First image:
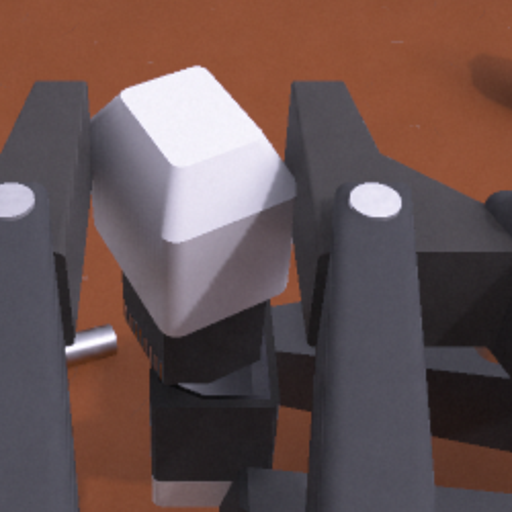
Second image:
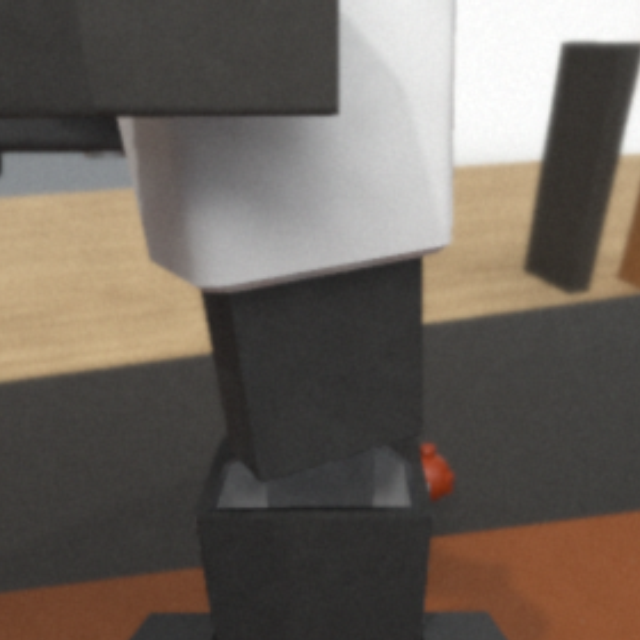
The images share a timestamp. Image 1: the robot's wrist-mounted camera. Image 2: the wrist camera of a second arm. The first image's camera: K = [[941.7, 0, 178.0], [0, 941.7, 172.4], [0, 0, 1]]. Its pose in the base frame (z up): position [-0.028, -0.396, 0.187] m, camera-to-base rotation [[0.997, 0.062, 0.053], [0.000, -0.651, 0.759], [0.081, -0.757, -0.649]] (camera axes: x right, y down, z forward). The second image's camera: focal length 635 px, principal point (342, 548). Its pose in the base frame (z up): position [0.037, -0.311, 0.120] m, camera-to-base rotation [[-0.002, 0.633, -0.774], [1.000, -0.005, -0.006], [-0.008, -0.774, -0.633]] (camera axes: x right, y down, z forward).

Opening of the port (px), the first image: (212, 343)
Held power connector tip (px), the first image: (186, 333)
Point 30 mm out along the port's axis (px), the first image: (218, 175)
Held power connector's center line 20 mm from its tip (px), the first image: (187, 233)
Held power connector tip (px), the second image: (315, 434)
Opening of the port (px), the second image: (316, 472)
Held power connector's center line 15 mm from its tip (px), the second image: (298, 273)
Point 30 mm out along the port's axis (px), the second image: (304, 87)
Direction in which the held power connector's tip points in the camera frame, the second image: [0.07, 0.82, 0.57]
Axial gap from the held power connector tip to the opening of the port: 2 mm
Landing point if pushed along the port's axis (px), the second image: (316, 455)
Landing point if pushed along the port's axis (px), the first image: (186, 344)
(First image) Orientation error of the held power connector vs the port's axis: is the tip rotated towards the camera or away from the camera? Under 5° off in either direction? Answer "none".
none
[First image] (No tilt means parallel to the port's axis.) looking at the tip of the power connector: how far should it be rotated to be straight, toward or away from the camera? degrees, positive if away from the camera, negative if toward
-3.8°
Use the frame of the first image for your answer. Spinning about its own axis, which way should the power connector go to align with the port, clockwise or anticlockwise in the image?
It should go clockwise.
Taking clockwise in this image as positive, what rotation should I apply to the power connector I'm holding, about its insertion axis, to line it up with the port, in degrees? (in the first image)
+27.9°
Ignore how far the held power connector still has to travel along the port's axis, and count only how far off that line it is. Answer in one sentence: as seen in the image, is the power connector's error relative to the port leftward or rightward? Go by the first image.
Its error is leftward.
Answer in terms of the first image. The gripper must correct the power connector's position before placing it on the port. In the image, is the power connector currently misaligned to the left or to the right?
To the left
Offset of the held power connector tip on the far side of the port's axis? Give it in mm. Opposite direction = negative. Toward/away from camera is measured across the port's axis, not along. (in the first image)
0
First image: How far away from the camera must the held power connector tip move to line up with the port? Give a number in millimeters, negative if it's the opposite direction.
0
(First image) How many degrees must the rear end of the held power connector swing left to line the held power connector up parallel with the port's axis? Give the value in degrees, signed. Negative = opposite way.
0.3
